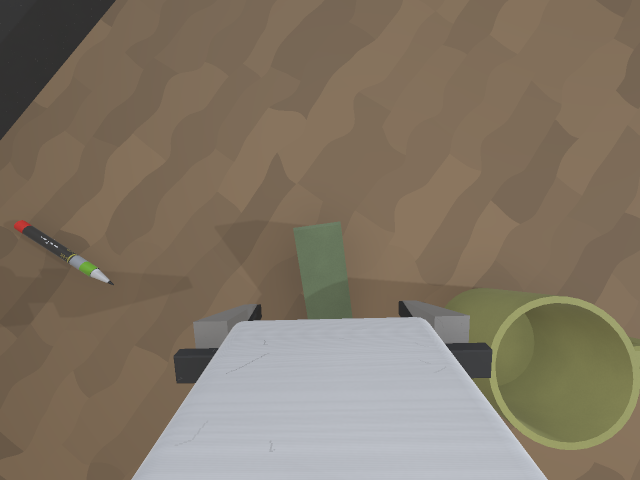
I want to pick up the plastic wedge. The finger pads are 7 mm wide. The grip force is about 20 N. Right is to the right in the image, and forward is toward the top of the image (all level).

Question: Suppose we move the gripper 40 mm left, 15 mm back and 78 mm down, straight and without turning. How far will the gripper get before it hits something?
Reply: About 76 mm

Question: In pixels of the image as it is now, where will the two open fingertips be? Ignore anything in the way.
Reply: [230, 317] and [323, 315]

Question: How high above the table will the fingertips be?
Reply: 3 mm
